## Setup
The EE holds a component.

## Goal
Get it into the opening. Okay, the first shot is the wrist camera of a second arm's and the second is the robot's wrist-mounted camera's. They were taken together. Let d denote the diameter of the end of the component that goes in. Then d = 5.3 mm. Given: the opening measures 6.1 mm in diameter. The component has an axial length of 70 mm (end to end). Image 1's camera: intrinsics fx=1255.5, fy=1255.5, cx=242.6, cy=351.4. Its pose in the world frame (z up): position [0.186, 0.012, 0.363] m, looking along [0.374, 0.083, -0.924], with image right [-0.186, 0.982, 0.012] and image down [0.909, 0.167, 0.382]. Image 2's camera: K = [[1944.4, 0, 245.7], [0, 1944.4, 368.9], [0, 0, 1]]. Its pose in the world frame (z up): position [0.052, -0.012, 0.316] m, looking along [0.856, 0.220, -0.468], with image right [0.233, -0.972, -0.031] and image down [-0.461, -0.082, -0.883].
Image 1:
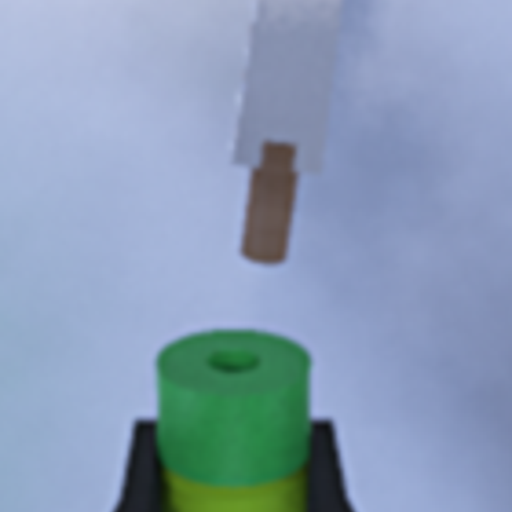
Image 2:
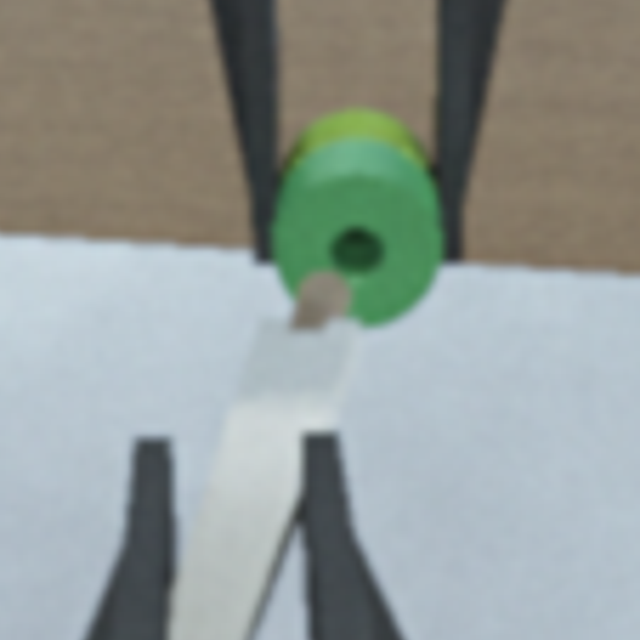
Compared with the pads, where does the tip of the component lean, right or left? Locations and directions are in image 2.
Right
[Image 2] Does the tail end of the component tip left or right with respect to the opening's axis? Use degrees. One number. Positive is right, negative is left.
-7
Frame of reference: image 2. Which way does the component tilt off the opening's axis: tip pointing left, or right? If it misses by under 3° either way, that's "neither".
Right
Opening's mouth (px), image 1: [233, 360]
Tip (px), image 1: [263, 256]
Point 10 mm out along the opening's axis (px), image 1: [233, 281]
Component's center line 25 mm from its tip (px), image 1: [294, 31]
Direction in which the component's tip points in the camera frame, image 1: [-0.12, 0.90, 0.42]
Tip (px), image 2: [325, 294]
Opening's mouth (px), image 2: [357, 253]
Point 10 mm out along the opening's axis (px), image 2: [357, 289]
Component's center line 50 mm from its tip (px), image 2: [241, 538]
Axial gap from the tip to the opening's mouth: 13.3 mm
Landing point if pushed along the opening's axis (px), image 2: [326, 246]
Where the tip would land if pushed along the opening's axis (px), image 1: [262, 363]
